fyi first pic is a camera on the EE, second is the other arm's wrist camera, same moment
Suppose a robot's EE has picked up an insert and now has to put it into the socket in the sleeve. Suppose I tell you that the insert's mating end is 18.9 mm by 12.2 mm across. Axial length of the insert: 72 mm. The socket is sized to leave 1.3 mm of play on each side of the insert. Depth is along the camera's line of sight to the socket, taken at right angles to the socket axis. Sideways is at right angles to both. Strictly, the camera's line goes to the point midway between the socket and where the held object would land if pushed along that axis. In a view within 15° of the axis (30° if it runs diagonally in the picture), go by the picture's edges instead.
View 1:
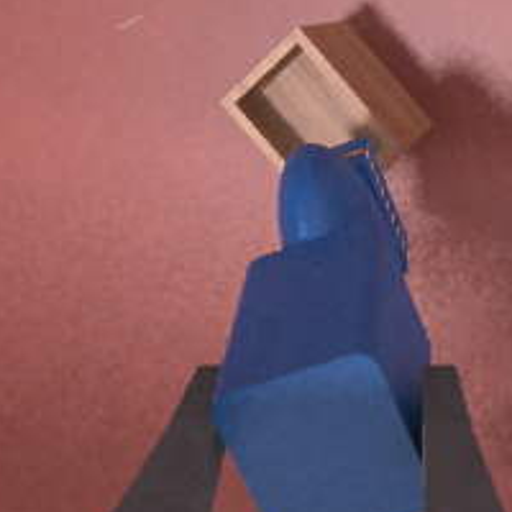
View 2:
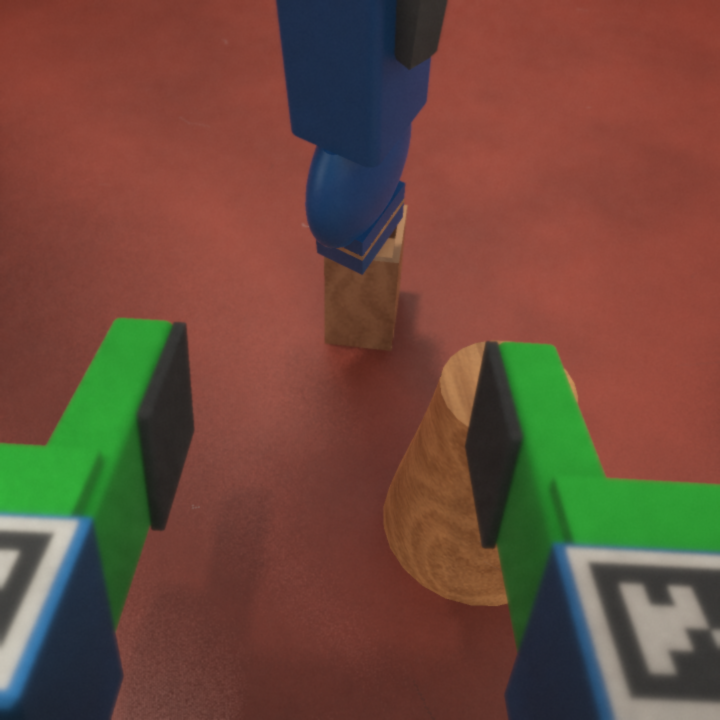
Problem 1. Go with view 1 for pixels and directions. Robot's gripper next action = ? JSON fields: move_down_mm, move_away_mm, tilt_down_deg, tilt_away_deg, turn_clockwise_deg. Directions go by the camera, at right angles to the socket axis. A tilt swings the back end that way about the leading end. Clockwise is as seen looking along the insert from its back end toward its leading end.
{"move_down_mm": -13.8, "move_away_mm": 2.8, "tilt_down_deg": -16, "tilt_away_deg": 4, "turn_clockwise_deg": -23}
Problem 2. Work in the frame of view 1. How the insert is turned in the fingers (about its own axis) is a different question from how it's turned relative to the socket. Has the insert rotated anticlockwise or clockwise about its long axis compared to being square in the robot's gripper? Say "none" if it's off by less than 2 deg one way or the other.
Anticlockwise
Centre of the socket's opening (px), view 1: (308, 124)
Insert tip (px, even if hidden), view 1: (352, 198)
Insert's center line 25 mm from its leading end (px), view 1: (345, 266)
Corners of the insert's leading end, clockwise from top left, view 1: (297, 160), (366, 136), (406, 235), (339, 258)
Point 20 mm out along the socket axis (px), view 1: (271, 139)
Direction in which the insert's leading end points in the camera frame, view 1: [0.00, -0.46, 0.89]
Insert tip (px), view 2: (360, 237)
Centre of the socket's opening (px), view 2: (367, 229)
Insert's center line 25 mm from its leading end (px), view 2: (360, 162)
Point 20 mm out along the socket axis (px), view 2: (370, 159)
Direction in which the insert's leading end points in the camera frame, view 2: [0.01, 0.46, 0.89]
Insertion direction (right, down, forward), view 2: [-0.02, 0.70, 0.71]
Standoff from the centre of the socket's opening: 7.7 mm
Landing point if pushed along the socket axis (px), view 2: (359, 263)
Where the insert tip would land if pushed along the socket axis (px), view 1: (363, 190)
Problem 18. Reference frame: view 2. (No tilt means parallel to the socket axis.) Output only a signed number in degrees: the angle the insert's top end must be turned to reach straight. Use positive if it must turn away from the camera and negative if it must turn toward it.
17
